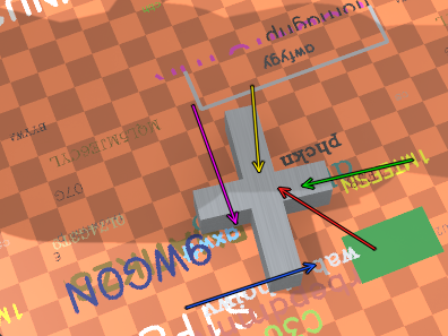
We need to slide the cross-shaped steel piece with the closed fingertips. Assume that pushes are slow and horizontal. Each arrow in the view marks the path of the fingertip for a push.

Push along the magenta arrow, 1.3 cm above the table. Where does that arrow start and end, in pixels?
From [193, 105] to [235, 222]

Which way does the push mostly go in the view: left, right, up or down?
down

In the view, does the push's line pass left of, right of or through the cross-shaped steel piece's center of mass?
Left of it

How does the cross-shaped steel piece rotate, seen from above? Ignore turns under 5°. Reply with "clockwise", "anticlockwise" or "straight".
anticlockwise
